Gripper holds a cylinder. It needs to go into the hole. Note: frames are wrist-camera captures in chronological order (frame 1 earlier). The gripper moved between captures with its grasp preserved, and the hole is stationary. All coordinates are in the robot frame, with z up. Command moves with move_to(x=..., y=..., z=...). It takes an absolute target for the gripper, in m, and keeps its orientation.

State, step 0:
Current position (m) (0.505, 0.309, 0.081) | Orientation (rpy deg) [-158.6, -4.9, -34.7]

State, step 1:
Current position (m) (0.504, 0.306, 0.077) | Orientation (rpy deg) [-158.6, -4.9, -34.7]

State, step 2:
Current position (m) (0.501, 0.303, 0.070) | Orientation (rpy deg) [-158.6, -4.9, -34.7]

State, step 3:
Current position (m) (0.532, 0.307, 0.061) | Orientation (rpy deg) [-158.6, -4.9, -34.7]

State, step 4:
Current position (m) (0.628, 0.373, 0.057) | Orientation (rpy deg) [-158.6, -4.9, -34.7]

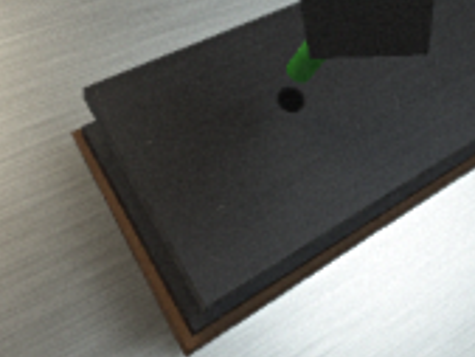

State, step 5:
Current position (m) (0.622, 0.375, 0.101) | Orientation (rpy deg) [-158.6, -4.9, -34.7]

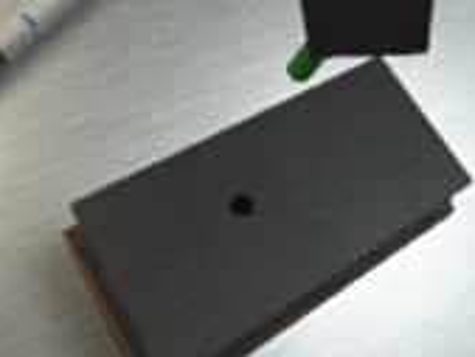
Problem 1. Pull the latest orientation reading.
[-158.6, -4.9, -34.7]
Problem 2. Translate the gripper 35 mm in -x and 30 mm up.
move_to(x=0.587, y=0.375, z=0.131)
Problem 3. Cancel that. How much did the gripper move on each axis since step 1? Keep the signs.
(0.118, 0.069, 0.024)
